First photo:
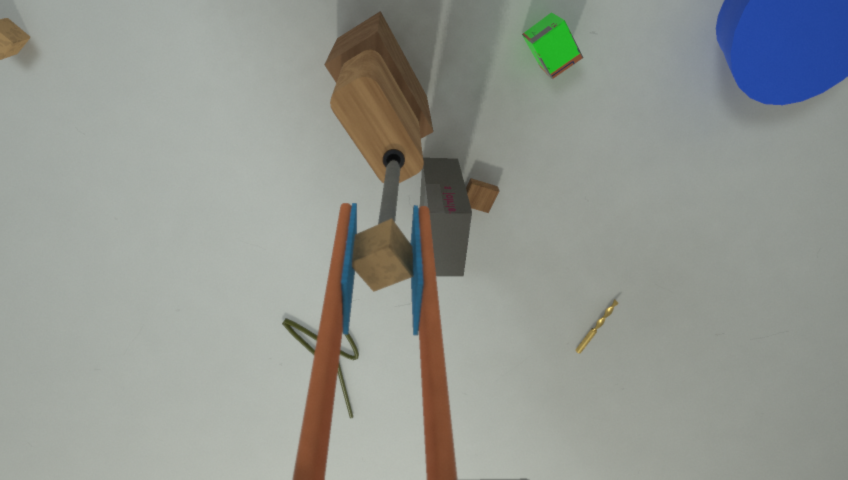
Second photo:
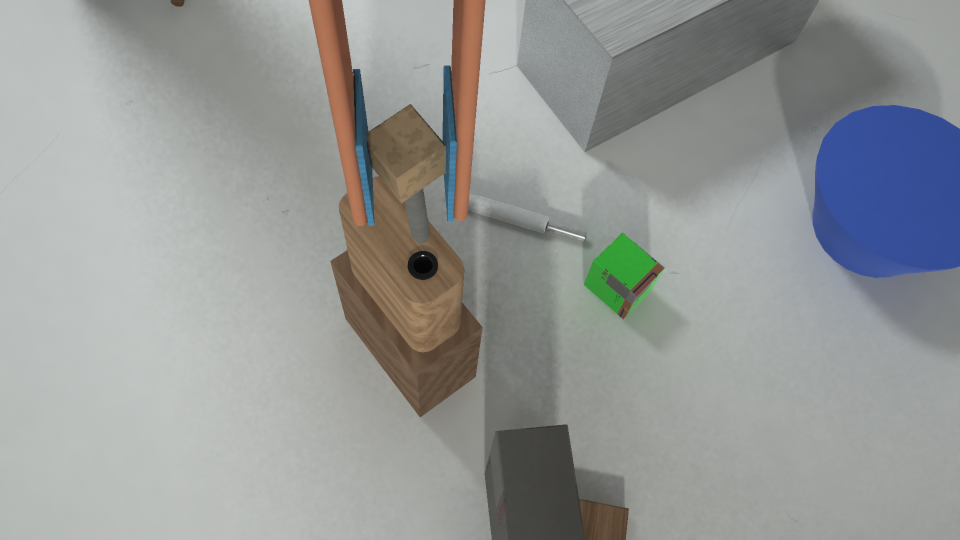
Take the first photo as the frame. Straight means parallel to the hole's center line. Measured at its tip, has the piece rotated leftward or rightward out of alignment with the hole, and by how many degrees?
Rightward, 4°
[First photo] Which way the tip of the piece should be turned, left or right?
It should be turned to the left.
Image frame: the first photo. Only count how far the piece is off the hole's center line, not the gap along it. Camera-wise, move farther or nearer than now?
Farther
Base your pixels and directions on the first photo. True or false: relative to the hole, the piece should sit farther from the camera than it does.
True
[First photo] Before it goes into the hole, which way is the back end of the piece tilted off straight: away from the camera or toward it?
The back end is tilted 5° away from the camera.
